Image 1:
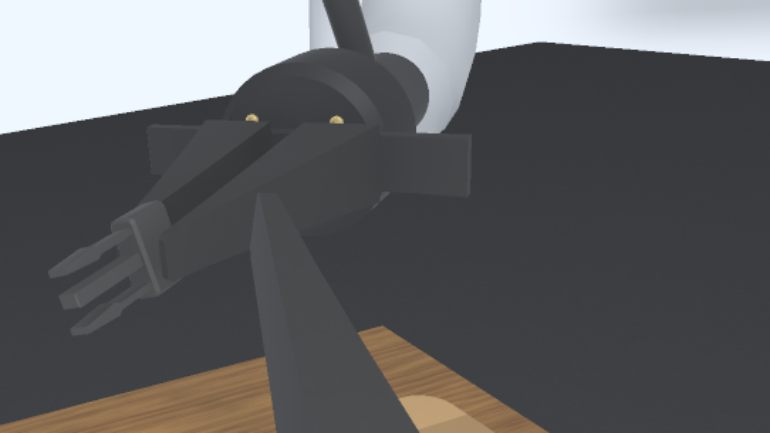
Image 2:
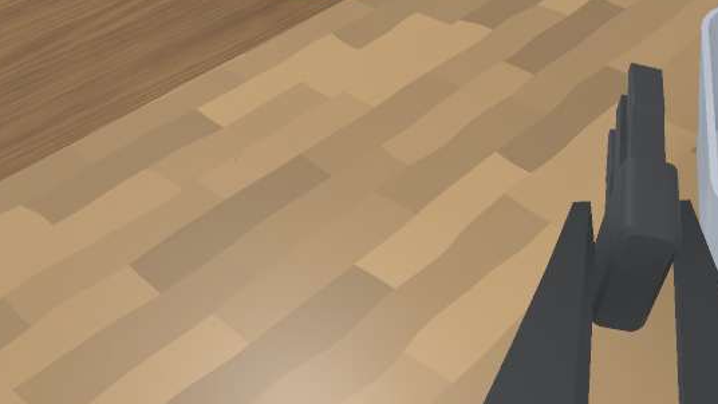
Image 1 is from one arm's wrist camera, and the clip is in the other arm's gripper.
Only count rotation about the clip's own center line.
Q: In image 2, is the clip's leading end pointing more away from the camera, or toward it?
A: Away
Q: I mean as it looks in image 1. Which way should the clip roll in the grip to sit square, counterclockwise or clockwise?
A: Clockwise
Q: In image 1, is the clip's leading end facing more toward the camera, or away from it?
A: Toward
